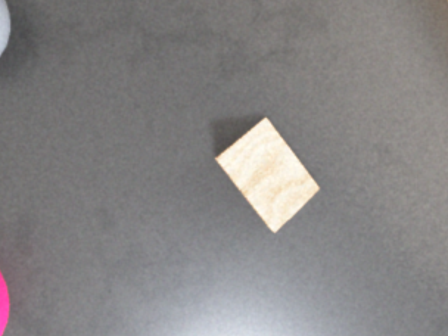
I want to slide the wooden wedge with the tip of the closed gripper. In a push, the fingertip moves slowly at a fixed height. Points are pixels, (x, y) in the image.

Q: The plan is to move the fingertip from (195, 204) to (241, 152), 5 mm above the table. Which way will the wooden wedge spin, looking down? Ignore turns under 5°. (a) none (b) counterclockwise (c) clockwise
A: c
